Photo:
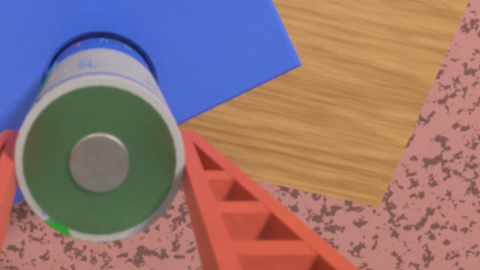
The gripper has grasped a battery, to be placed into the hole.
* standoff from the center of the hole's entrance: 8.0 mm
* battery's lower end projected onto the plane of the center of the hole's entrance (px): (99, 82)
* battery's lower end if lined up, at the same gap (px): (99, 97)
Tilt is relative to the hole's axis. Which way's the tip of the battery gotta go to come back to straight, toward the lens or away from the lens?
Toward
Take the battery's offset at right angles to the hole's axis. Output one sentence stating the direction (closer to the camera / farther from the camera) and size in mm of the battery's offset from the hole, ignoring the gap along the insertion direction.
The battery is 1.9 mm closer to the camera.
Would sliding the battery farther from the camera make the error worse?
No
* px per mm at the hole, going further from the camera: 2.9
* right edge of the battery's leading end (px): (154, 91)
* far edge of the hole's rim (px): (99, 138)
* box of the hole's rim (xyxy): [44, 34, 154, 137]
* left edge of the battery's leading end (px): (45, 91)
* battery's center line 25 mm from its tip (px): (99, 113)
